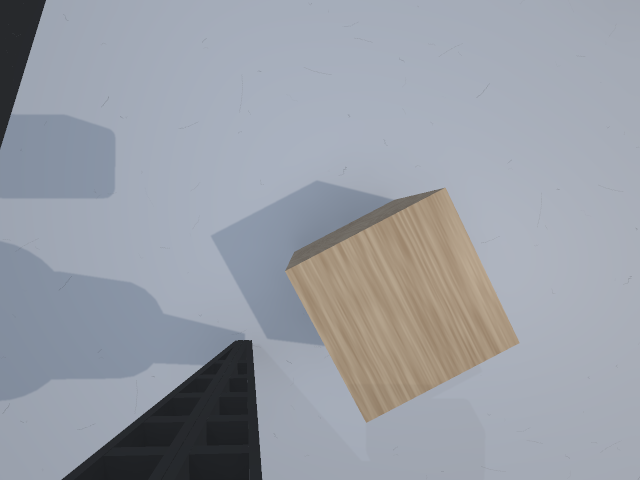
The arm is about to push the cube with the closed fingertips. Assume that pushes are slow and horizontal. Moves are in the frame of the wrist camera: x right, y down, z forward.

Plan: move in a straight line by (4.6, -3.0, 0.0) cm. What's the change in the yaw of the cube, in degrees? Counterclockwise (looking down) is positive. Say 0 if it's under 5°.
0
